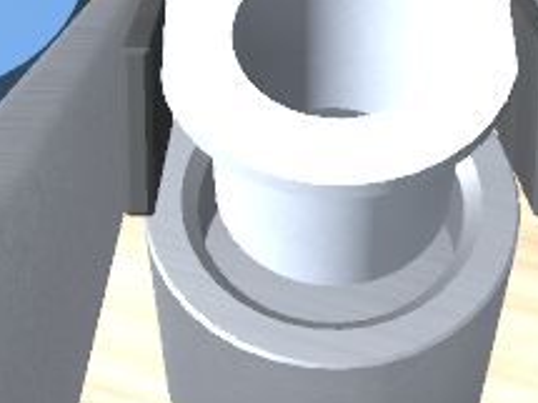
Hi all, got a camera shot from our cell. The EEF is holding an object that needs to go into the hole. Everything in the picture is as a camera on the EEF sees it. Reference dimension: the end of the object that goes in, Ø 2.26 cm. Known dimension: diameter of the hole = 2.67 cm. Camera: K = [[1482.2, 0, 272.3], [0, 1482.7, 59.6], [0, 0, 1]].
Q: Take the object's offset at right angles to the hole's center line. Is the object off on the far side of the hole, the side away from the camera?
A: No
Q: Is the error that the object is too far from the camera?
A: No
